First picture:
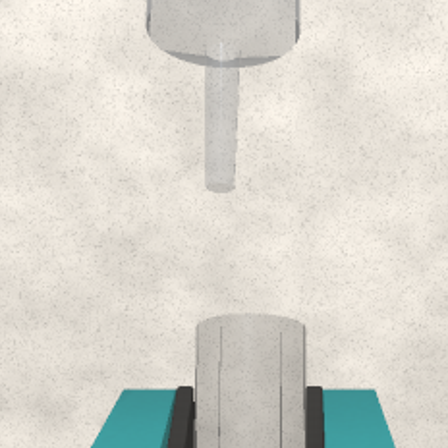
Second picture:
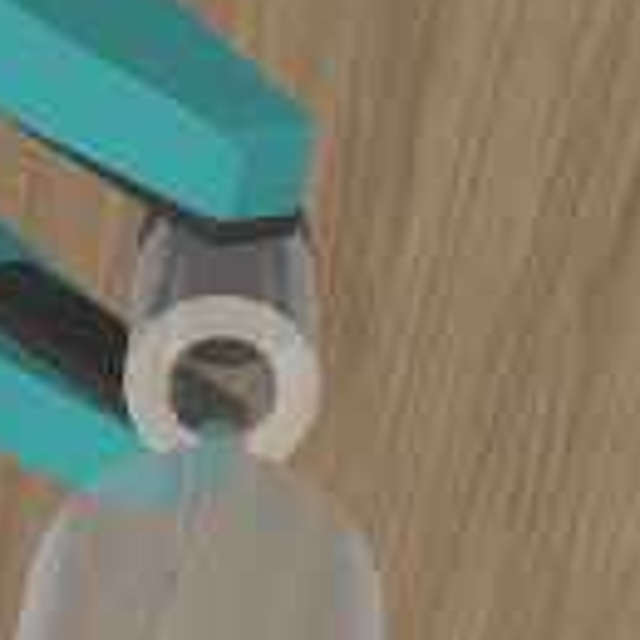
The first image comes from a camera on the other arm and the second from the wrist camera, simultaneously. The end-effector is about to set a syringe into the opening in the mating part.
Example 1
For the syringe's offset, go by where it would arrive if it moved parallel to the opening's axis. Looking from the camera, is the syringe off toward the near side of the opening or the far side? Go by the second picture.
Near side
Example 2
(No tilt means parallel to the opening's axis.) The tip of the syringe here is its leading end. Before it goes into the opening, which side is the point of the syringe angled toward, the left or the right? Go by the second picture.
It's angled toward the right.
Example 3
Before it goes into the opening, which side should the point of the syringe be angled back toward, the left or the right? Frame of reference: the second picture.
It should be angled back toward the left.
